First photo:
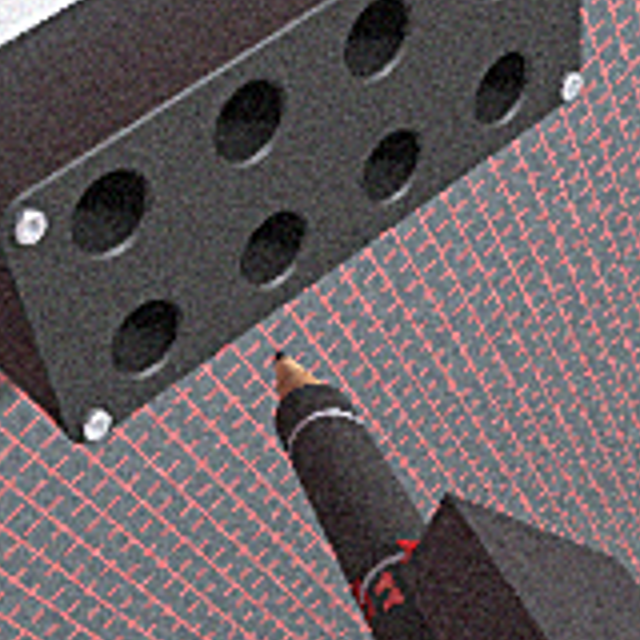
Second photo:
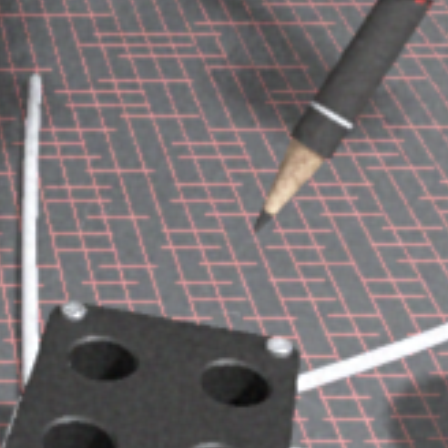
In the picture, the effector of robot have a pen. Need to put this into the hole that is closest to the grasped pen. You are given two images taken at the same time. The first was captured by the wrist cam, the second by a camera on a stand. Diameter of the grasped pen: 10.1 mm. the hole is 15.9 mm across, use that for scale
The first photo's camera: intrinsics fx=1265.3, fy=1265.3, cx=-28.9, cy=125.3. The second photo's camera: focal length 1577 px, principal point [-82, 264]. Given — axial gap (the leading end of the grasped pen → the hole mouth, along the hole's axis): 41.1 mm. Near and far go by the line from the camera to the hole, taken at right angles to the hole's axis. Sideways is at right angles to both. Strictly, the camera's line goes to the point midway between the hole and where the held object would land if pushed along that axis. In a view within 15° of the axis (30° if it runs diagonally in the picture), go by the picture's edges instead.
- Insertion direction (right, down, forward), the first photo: [-0.51, -0.39, 0.77]
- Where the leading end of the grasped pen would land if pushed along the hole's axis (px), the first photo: [109, 224]
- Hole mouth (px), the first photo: [112, 214]
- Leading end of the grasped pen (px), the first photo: [277, 352]
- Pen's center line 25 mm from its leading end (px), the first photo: [320, 431]

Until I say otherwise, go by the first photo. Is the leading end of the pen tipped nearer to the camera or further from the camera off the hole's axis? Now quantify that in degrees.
32.5° further

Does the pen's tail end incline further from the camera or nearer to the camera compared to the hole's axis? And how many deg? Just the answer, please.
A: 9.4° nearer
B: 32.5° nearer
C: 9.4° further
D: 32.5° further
B
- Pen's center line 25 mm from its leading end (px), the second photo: [318, 134]
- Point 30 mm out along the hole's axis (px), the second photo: [254, 277]
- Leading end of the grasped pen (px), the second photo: [254, 232]
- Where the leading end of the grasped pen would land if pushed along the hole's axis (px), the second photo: [228, 378]

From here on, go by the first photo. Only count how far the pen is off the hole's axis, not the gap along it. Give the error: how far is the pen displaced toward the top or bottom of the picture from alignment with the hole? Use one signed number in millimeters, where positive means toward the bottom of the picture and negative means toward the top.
+1.6 mm

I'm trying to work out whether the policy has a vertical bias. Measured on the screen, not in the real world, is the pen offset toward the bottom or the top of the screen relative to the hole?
Bottom
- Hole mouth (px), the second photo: [235, 382]

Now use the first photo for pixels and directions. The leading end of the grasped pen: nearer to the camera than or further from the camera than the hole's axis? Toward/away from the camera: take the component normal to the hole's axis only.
Further

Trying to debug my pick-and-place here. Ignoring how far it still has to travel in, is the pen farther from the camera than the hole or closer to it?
Farther
